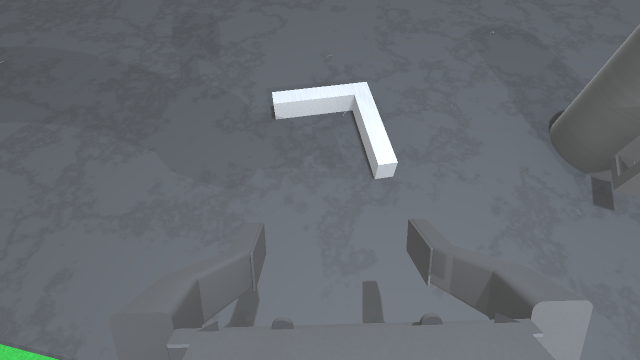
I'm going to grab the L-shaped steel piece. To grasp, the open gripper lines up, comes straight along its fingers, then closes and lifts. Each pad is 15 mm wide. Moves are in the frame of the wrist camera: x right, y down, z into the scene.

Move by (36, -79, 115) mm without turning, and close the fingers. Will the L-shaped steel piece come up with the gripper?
No.

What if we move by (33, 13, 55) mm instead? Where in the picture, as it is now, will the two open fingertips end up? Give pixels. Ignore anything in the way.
(335, 243) and (436, 240)

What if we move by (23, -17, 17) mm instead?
(317, 196) and (443, 193)

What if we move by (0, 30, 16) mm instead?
(270, 293) and (398, 290)

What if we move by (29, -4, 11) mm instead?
(330, 224) and (461, 221)

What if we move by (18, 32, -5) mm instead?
(305, 317) and (452, 313)

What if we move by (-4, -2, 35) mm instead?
(269, 222) and (382, 220)

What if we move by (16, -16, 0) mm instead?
(301, 201) and (443, 198)
